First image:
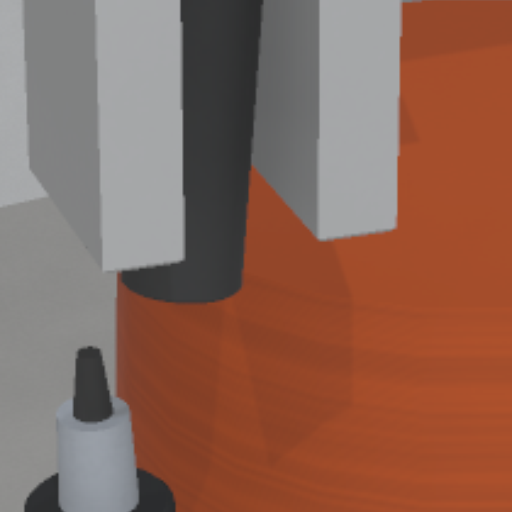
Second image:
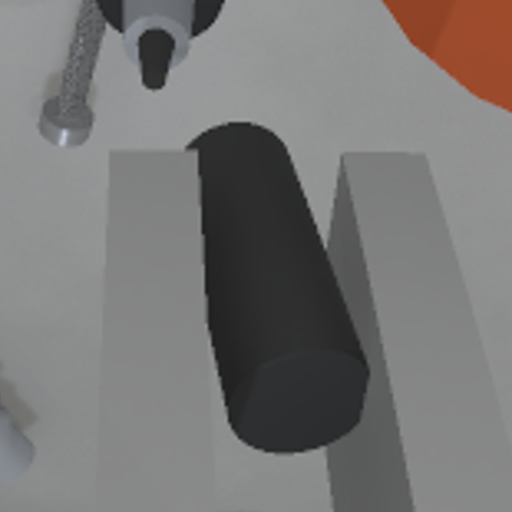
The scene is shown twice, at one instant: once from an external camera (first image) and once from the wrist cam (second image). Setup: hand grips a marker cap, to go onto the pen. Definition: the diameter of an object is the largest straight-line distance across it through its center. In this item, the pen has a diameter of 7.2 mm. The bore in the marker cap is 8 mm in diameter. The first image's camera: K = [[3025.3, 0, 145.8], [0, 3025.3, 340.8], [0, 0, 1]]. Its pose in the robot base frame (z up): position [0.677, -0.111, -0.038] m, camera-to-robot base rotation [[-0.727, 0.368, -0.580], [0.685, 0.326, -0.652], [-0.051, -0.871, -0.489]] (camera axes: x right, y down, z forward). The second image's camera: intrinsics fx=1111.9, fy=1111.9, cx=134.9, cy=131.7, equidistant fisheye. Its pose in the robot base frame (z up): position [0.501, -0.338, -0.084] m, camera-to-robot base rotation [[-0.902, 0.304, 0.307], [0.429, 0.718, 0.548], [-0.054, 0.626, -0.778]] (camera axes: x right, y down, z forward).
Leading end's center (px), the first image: (180, 284)
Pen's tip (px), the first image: (88, 352)
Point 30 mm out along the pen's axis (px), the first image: (66, 33)
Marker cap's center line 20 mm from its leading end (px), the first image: (196, 55)
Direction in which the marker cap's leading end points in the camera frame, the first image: [-0.06, 0.94, 0.35]
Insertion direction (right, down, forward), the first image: [0.05, 0.87, 0.49]
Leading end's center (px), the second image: (232, 170)
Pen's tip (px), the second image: (153, 80)
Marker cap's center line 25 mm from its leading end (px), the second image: (291, 367)
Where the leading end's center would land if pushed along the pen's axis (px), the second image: (231, 119)
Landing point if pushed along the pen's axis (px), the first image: (184, 358)
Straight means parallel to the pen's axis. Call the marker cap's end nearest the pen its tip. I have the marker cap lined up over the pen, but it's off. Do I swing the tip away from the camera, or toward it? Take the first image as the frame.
Away from the camera.
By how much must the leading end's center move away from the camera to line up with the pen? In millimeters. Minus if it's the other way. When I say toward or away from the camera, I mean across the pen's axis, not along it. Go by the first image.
2.0
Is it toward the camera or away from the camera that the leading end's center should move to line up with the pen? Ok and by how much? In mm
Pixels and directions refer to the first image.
Away, 2.0 mm
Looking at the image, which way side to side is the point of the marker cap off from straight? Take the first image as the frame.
Left
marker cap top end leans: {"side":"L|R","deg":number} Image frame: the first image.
{"side":"R","deg":6.5}
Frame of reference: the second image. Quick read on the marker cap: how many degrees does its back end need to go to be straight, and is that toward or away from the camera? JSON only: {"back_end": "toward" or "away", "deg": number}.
{"back_end": "away", "deg": 6.4}
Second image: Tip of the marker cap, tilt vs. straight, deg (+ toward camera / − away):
-6.4°
